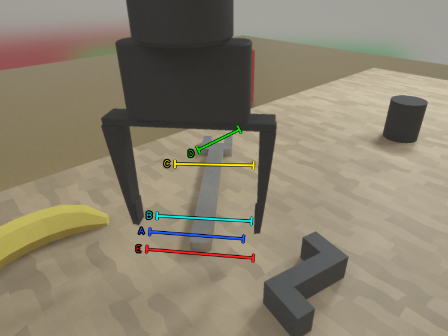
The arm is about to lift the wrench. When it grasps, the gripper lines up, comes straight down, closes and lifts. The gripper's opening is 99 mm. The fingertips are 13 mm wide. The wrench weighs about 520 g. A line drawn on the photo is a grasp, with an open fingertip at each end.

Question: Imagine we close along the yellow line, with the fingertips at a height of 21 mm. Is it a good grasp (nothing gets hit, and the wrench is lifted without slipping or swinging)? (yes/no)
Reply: no
